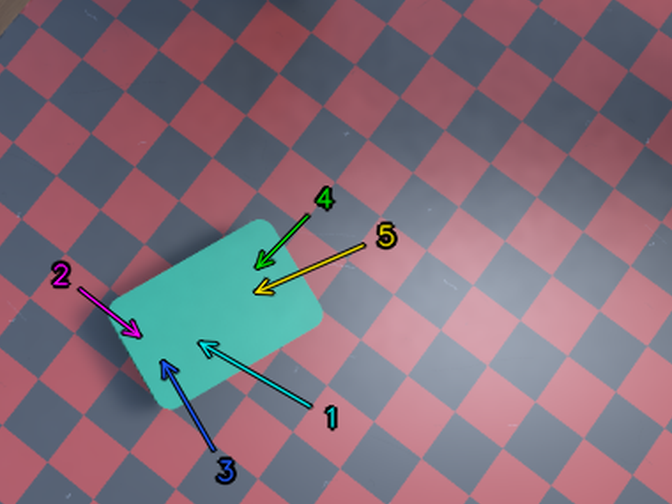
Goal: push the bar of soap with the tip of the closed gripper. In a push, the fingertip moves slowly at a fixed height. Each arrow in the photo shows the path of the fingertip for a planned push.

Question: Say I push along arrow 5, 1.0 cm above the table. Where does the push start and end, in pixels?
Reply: From (363, 245) to (256, 292)

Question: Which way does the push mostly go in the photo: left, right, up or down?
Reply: left

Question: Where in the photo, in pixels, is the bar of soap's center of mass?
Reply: (212, 314)

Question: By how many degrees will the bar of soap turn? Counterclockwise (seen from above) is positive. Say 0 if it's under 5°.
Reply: 0
